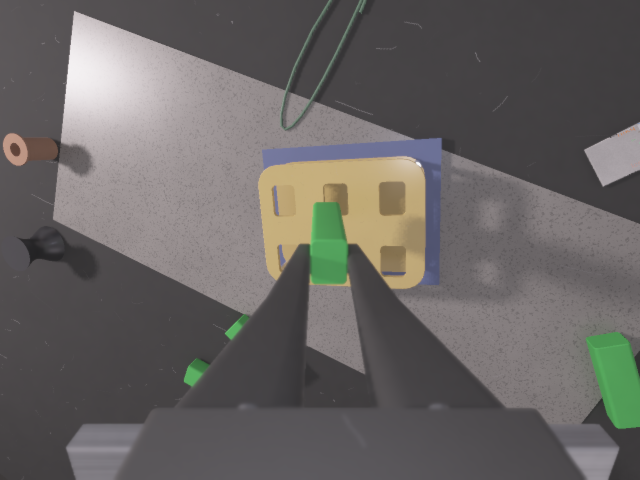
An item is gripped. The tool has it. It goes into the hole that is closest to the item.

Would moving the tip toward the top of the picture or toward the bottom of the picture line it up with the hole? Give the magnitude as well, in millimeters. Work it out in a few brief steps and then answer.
Tip at (326, 218), hole at (335, 200)
Gap along the axis ≈ 27.8 mm
Pushed straight in, it lands at (336, 210)
Its miss has a component of 10.5 px toward the bottom of the picture
Scale that way ≈ 1.42 px/mm
Offset = 10.5 / 1.42 = 7.4 mm
Final answer: Up, 7.4 mm
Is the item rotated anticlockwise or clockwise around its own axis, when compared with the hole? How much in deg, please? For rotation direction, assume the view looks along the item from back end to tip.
Clockwise, 4°
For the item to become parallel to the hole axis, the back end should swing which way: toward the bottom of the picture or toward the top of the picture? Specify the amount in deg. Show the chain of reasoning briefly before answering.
Tip at (326, 218)
50 mm back along its center line: (328, 249)
If it were straight, that would be at (301, 240)
The difference has a component of 7.9 px toward the bottom of the picture
At about 1.96 px/mm, that's 7.9 / 1.96 = 4.0 mm
Its back end leans asin(4.0 / 50) = 5° that way, so its tip points toward the top of the picture
Final answer: Up, 5°
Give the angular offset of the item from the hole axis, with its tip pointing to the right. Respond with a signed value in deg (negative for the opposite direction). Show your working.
Tip at (326, 218)
50 mm back along its center line: (328, 249)
If it were straight, that would be at (301, 240)
The difference has a component of 26.0 px to the right
At about 1.98 px/mm, that's 26.0 / 1.98 = 13.1 mm
Its back end leans asin(13.1 / 50) = 15° that way, so its tip points to the left
Final answer: -15
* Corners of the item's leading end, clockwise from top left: (313, 202), (338, 202), (338, 234), (314, 234)
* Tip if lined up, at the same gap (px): (325, 207)
